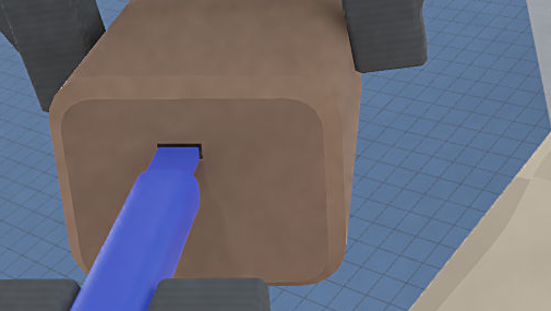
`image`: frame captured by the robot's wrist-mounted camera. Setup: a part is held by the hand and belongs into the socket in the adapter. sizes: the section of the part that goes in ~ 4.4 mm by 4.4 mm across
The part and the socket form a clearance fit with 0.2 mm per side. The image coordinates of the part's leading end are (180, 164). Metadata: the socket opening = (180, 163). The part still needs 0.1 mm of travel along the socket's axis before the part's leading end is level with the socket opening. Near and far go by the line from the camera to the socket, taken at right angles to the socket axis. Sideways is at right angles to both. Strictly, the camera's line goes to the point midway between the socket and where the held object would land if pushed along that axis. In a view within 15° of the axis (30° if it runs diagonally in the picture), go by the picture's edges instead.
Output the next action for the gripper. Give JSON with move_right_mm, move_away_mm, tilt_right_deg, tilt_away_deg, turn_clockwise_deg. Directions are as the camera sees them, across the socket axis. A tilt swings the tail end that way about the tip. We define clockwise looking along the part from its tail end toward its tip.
{"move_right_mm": 0.0, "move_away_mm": 0.0, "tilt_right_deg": 0, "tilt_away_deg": 0, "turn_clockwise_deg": 0}
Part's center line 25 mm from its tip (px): (119, 304)
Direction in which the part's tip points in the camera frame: [0.00, -0.39, 0.92]
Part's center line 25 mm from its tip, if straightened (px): (119, 304)
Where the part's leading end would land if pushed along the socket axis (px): (180, 163)
